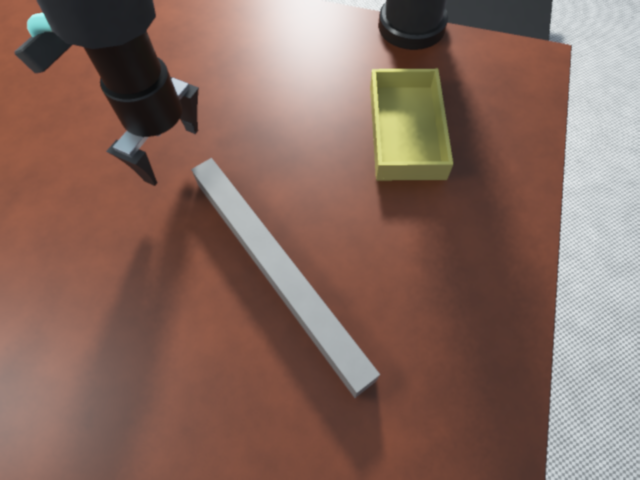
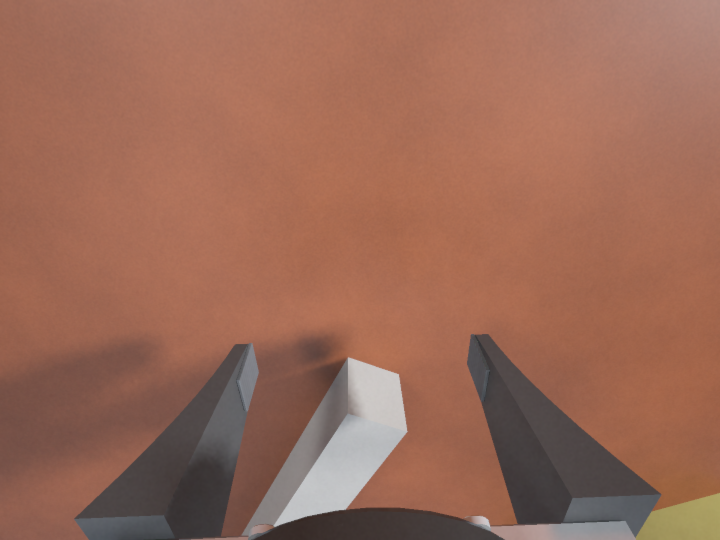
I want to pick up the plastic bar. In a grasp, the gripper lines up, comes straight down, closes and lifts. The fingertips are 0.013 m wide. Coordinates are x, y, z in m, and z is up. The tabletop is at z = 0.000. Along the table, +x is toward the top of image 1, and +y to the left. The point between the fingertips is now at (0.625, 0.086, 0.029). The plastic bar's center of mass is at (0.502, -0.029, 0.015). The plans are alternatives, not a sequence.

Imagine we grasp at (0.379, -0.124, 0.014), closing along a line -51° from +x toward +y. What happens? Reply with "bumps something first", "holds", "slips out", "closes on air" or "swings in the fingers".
closes on air

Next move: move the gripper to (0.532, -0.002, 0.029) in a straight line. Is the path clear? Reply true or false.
true

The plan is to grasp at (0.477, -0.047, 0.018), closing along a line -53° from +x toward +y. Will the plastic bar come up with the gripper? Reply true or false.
true

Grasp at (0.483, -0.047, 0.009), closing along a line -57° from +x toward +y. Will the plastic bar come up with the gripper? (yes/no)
yes

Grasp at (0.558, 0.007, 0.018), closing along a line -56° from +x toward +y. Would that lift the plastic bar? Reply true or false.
true

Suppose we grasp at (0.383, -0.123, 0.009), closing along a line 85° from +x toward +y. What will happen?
A finger catches its edge, and pushes it aside.

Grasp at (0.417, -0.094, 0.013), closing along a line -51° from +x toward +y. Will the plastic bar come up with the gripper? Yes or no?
Yes

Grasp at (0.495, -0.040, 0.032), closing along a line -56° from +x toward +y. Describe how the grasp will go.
The fingers miss it, and close on air.

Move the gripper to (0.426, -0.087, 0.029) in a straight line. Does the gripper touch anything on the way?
No.

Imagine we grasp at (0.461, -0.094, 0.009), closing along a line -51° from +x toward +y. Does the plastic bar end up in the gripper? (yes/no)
no
